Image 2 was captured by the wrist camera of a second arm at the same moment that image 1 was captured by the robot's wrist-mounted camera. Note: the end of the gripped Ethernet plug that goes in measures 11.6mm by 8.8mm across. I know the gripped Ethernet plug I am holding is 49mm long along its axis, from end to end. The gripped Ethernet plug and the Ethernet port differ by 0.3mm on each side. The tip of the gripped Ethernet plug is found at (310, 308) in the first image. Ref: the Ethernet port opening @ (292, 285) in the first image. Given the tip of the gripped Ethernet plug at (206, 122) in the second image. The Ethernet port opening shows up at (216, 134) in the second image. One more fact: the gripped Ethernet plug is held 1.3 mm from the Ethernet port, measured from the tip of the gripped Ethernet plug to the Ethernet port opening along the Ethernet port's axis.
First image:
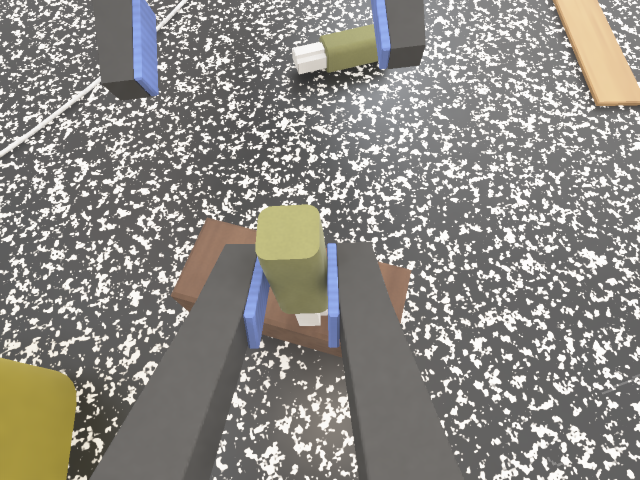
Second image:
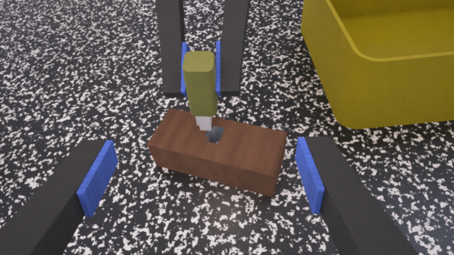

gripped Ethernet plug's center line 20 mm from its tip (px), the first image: (303, 283)
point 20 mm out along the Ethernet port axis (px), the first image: (287, 263)
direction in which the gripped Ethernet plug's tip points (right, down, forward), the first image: [0.07, 0.52, 0.85]
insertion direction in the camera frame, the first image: [0.01, 0.44, 0.90]
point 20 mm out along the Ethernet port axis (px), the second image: (211, 110)
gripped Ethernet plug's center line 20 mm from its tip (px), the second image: (203, 100)
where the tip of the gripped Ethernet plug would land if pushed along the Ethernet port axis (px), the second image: (206, 124)
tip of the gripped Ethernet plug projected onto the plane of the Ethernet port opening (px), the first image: (310, 309)
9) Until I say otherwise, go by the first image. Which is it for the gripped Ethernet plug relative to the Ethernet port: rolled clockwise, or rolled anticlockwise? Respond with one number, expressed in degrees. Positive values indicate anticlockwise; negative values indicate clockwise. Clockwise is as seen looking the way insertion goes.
16
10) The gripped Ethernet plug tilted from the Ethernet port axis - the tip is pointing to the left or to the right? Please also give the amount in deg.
right, 3 deg
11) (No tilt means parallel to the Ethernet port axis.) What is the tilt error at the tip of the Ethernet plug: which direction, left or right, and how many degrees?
Right, 3°
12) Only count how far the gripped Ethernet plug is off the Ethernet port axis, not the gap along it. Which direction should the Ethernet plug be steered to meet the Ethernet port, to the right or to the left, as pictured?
It should be steered to the left.
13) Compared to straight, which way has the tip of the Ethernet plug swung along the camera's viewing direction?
Toward the camera
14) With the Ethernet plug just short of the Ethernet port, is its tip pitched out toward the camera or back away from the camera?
Out toward the camera
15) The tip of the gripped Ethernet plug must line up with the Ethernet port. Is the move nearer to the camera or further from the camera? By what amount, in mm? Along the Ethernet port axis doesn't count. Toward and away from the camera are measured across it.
further, 9.3 mm
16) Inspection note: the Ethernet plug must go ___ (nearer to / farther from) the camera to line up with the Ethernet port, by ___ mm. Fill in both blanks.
Farther from, 9.3 mm
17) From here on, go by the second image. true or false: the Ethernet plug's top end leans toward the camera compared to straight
true
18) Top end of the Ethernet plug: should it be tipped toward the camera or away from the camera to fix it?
away
